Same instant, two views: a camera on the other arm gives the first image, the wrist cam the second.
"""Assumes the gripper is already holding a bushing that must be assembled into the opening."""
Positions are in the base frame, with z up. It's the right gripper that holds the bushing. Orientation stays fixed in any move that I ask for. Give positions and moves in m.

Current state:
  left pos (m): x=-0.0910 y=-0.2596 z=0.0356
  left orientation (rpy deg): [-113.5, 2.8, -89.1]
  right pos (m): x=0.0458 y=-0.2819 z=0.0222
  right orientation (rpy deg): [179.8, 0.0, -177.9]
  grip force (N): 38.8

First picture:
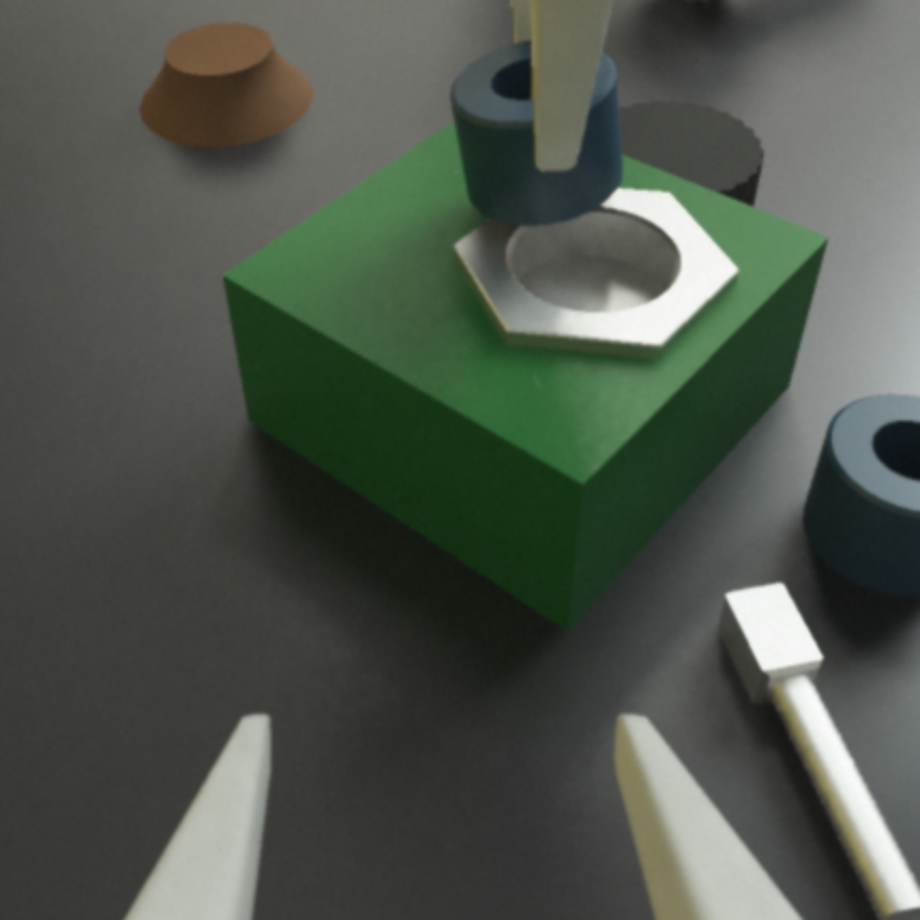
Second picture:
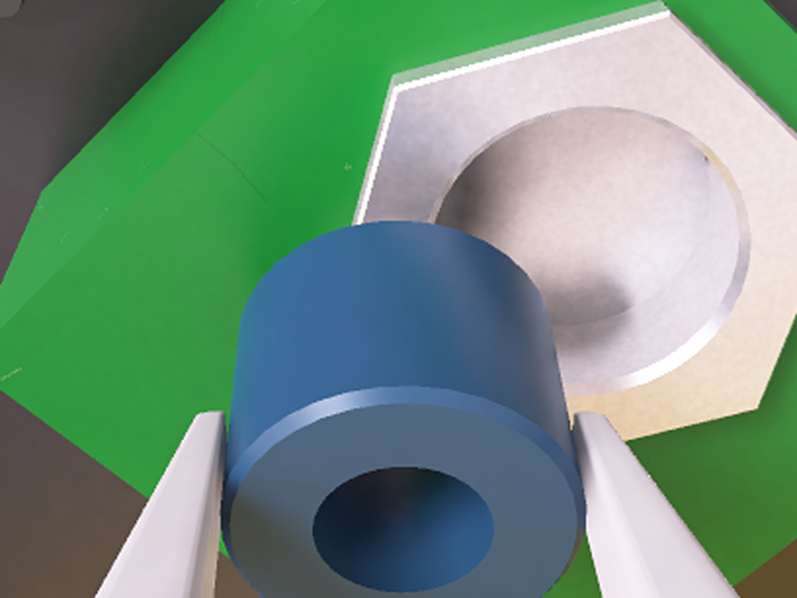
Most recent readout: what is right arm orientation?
[179.8, 0.0, -177.9]
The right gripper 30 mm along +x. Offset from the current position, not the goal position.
x=0.0300 y=0.0000 z=0.0000
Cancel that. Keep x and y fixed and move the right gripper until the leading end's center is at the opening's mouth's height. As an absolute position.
x=0.0458 y=-0.2819 z=0.0172
